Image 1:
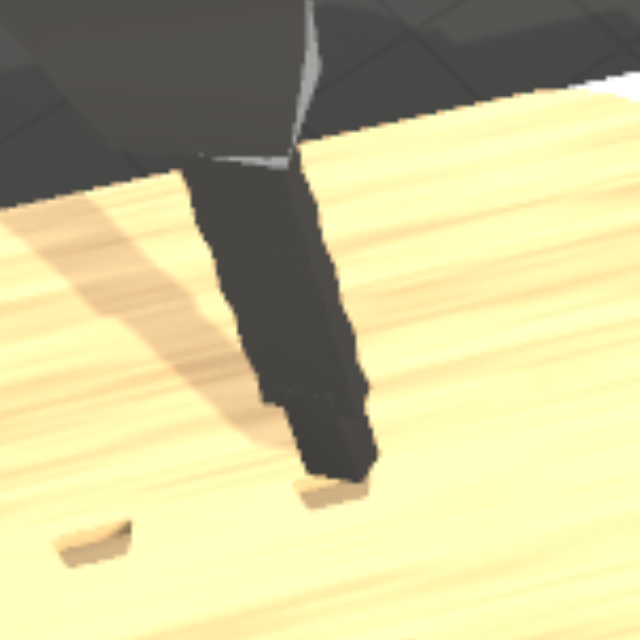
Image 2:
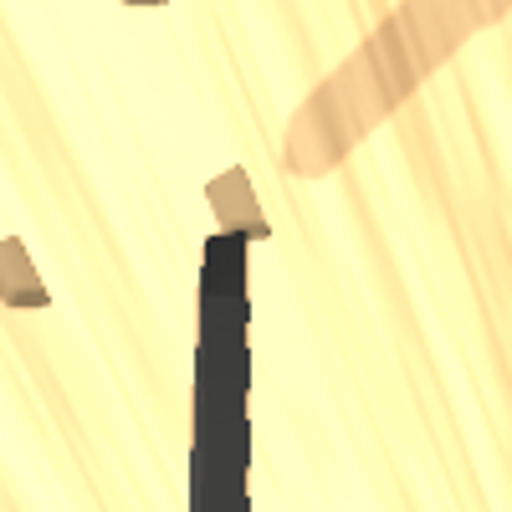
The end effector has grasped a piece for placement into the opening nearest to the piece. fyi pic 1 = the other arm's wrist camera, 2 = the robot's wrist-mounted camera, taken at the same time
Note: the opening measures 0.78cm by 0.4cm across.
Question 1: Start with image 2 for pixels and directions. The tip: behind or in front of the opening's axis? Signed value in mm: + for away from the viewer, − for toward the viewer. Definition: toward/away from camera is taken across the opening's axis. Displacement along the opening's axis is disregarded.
1.6
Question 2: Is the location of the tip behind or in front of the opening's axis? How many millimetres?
Behind, 1.6 mm
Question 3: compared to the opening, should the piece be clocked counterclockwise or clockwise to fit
counterclockwise
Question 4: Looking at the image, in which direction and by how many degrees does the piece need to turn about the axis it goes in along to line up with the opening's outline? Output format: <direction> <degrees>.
counterclockwise 27
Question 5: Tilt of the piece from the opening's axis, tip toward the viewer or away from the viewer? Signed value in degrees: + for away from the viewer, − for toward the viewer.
1
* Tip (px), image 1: (339,464)
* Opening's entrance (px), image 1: (333,486)
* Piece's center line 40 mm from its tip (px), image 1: (256,213)
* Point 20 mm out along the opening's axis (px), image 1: (302,376)
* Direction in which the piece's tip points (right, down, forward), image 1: [0.03, 0.45, 0.89]
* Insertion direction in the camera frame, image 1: [0.01, 0.45, 0.89]
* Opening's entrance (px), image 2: (236,207)
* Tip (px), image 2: (222,264)
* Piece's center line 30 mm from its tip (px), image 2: (218,483)
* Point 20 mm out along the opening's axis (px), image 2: (235,342)
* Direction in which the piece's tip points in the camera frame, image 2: [-0.04, -0.56, 0.83]
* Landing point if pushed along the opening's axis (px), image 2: (223,223)
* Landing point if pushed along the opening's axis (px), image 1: (348,497)
